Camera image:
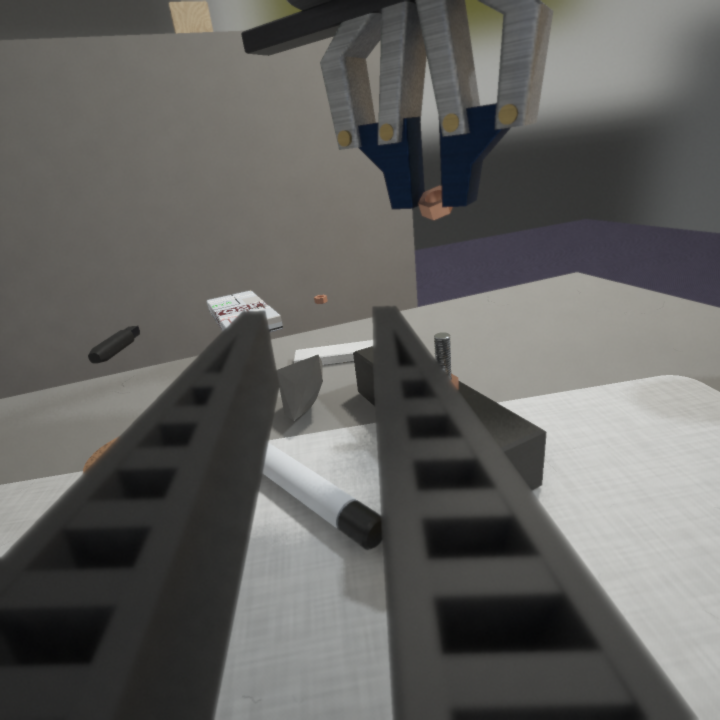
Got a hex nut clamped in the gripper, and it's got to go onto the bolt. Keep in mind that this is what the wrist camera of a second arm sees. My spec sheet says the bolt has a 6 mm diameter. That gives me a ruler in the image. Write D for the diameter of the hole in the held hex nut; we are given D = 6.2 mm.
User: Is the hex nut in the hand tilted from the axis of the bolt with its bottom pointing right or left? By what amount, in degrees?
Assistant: 13 deg right

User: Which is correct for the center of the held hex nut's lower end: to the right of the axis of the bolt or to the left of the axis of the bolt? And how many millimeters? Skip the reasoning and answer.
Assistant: 0.2 mm right

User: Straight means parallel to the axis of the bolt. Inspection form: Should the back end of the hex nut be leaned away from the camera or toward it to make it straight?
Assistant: The back end should be leaned 27° away from the camera.

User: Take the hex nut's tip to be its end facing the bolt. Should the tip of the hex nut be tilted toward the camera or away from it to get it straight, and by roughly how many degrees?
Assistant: Toward the camera, 27°

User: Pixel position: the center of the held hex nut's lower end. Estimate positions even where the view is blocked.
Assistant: (438,209)

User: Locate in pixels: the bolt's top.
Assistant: (442,335)

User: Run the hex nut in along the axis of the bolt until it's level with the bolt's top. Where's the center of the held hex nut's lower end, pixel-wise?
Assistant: (442,331)

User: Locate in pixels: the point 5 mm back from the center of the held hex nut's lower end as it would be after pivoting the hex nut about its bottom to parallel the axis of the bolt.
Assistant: (438,193)

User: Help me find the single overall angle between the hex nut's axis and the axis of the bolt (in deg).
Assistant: 30
